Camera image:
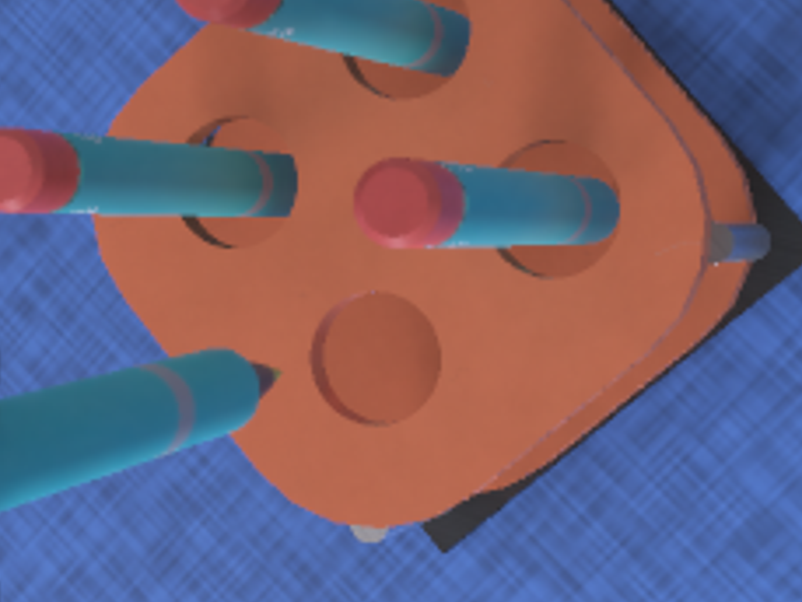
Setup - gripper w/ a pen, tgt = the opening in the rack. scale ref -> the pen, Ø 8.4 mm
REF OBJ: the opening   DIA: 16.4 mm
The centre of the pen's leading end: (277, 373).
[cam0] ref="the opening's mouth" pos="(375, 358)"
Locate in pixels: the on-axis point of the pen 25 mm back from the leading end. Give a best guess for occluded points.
(196, 396)

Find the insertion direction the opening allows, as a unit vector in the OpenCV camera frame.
[0.37, -0.03, 0.93]

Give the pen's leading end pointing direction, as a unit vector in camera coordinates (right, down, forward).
[0.37, -0.06, 0.93]

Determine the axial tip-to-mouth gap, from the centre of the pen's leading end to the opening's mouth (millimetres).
46

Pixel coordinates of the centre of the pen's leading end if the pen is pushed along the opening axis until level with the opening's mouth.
(395, 353)

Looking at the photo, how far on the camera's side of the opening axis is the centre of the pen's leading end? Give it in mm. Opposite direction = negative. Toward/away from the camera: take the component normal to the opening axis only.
3

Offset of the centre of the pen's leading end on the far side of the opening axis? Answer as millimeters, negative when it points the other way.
-3

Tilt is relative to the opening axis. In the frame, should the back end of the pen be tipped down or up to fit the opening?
up

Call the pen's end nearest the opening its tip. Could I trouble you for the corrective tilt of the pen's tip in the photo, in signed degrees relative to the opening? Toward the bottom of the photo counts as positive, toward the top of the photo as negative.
+2°
